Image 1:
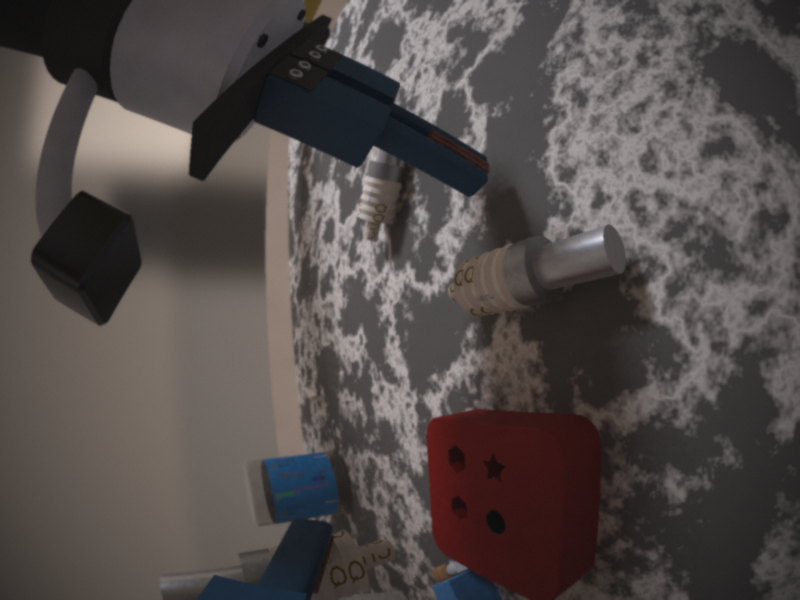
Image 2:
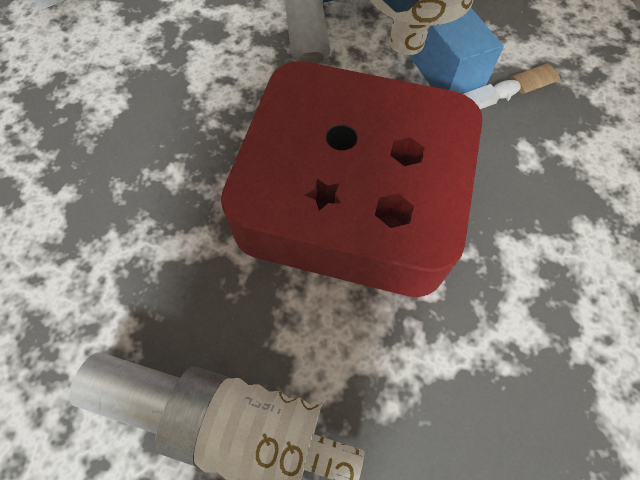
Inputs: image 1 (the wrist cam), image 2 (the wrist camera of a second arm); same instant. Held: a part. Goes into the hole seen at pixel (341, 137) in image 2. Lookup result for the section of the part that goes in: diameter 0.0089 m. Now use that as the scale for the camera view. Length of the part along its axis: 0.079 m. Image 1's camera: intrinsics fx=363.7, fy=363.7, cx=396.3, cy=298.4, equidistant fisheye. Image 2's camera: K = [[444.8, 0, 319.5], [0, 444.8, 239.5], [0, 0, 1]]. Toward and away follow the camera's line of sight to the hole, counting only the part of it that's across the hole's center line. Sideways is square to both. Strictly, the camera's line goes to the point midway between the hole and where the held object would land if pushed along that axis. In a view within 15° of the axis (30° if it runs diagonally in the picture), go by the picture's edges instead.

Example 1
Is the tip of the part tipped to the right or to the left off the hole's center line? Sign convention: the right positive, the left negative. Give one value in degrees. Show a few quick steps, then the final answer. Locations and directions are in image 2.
Tip at [406, 43]
10 mm back along its center line: [415, 6]
If it were straight, that would be at [414, 8]
The difference has a component of 0.9 px to the right
At about 4.31 px/mm, that's 0.9 / 4.31 = 0.2 mm
Its tail end leans asin(0.2 / 10) = 1° that way, so its tip points to the left
Answer: -1
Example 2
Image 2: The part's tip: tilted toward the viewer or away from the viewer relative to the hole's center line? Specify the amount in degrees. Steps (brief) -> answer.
If it were straight, the part would be seen about 50° from end-on
It's seen about 53° from end-on
Its tail end leans 53 - 50 = 3° away from the viewer, so its tip points toward the viewer
Answer: Toward, 3 deg
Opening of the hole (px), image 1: [495, 522]
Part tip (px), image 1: [389, 549]
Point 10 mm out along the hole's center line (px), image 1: [475, 531]
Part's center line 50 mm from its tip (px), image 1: [251, 585]
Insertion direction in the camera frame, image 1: [0.87, 0.02, 0.50]
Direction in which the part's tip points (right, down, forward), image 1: [0.87, -0.04, 0.49]
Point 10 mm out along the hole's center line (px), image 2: [343, 116]
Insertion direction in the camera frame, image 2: [0.00, 0.43, 0.90]
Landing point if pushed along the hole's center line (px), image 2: [385, 138]
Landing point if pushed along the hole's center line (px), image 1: [471, 519]
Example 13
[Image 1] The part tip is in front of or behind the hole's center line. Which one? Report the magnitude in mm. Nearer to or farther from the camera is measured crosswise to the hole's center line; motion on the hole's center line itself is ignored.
Behind, 13.7 mm
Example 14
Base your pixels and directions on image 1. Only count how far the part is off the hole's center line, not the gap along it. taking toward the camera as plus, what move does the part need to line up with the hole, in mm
+13.7 mm
